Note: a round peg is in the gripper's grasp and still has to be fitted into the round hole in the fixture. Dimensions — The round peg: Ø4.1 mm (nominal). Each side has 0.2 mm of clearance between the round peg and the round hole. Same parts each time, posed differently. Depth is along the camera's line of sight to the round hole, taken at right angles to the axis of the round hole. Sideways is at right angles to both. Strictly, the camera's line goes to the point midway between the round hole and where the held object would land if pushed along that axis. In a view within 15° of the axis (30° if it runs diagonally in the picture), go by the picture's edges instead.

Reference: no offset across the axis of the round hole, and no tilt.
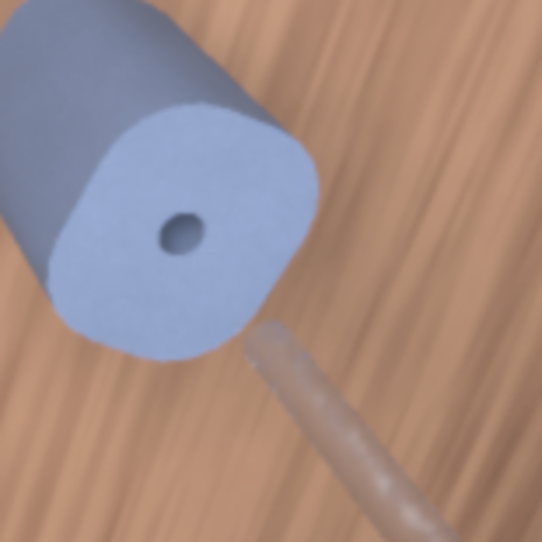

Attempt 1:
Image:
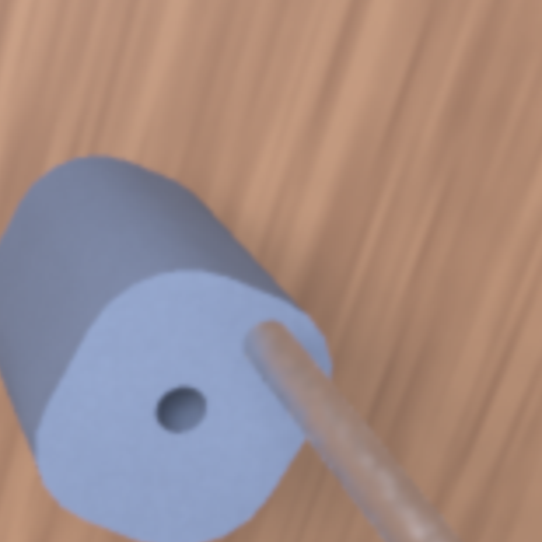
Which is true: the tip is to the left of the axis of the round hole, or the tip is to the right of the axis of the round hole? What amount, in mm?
5.1 mm right
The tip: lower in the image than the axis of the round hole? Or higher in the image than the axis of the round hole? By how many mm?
7.9 mm higher

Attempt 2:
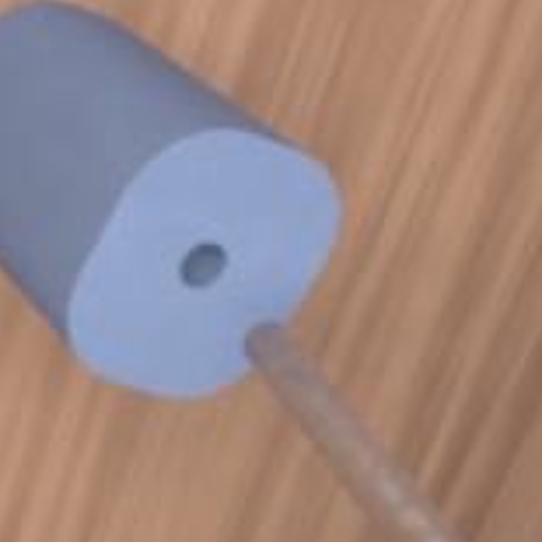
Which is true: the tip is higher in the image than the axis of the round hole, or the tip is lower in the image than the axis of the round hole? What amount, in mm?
1.2 mm lower

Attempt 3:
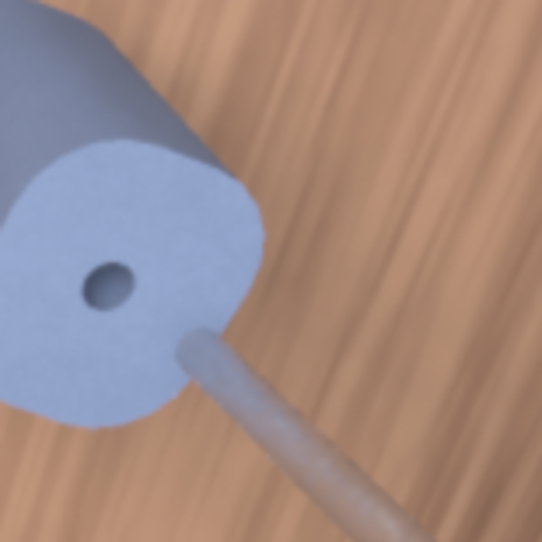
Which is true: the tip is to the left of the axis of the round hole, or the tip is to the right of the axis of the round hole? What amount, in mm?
3.0 mm right
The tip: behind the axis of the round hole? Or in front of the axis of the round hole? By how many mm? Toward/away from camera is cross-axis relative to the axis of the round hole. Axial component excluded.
8.9 mm behind

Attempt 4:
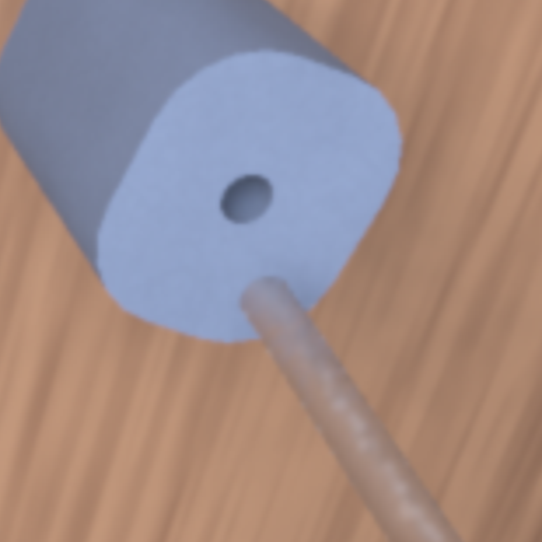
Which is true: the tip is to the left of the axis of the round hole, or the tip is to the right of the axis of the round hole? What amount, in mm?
4.0 mm left
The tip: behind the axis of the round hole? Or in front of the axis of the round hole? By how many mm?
3.8 mm behind

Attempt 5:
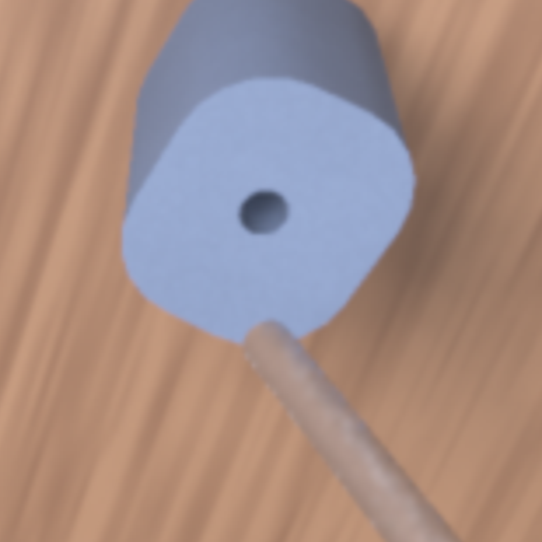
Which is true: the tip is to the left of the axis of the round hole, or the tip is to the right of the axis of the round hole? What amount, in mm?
0.6 mm left
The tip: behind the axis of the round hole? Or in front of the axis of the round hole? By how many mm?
2.8 mm behind

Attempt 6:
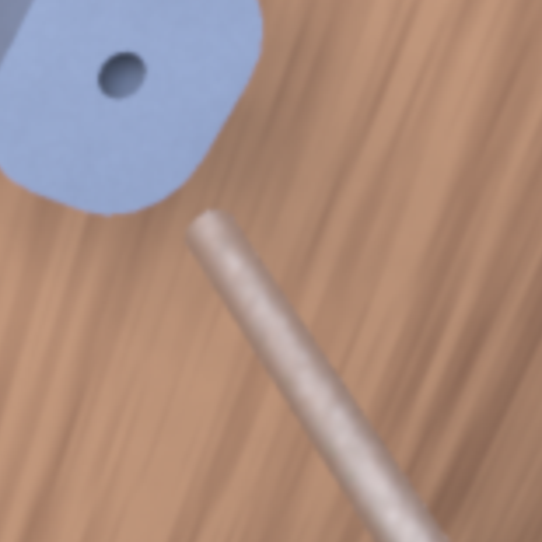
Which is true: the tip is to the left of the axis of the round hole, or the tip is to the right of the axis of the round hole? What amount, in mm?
0.7 mm left
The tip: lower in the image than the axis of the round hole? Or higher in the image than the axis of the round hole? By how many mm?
3.4 mm lower

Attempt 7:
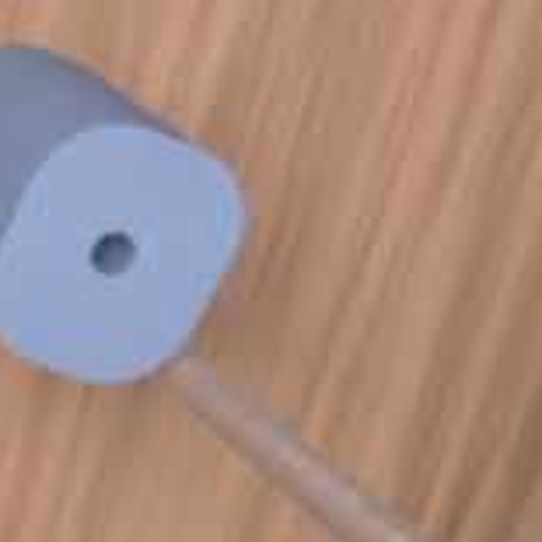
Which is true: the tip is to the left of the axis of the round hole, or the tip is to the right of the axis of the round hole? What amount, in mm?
1.4 mm left
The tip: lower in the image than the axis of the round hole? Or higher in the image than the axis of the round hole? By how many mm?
2.7 mm lower
